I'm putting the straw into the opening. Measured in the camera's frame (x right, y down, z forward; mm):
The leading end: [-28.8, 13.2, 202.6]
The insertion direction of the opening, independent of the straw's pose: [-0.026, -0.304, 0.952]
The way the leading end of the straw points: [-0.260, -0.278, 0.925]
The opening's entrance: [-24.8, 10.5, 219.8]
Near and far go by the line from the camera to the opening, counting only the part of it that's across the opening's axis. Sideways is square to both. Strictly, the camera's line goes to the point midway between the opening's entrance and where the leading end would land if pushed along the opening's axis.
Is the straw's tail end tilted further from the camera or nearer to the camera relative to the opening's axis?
Nearer

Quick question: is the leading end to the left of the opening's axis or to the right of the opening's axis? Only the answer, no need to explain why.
Left

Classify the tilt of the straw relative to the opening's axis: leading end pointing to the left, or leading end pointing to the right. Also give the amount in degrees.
13° left

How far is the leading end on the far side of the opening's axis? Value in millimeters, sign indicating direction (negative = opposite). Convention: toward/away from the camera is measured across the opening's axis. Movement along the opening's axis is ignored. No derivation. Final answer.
-1.3
